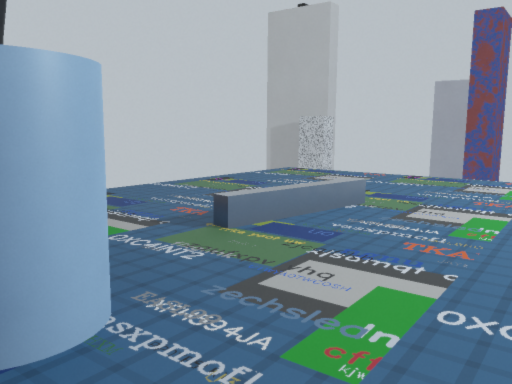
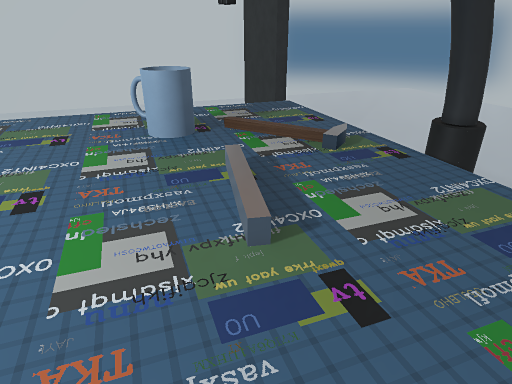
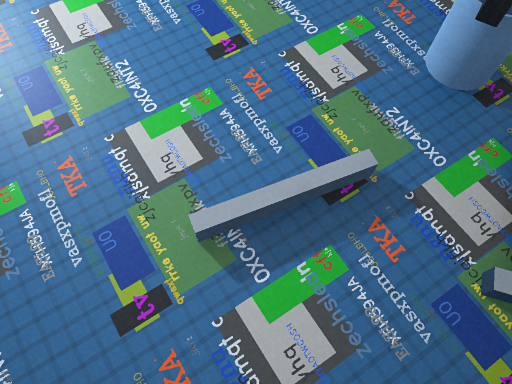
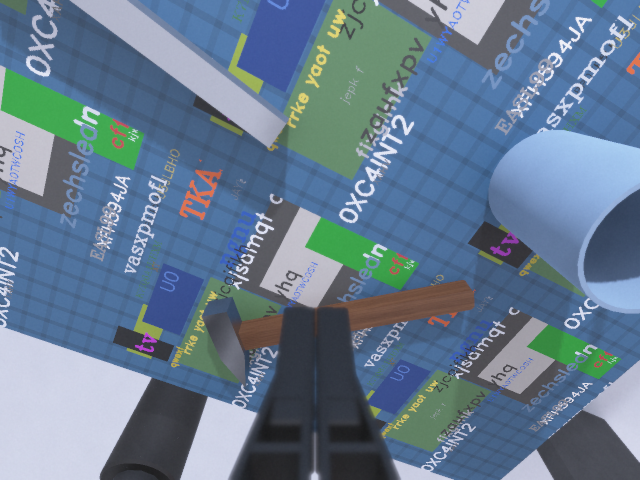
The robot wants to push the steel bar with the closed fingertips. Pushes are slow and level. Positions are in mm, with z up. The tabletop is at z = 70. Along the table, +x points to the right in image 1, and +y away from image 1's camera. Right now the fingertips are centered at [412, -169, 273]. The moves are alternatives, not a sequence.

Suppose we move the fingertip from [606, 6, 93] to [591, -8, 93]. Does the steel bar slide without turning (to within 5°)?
Yes.

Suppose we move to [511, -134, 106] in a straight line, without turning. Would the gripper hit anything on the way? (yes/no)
no

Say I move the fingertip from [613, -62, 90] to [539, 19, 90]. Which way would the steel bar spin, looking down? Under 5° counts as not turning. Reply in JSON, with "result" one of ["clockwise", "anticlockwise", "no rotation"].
{"result": "anticlockwise"}

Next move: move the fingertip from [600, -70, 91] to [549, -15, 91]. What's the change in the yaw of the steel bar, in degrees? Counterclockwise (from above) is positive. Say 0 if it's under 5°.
21

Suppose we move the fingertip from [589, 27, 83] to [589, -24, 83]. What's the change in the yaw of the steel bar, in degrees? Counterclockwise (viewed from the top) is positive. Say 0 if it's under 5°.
-11

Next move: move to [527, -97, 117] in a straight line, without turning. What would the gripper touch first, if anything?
Nothing
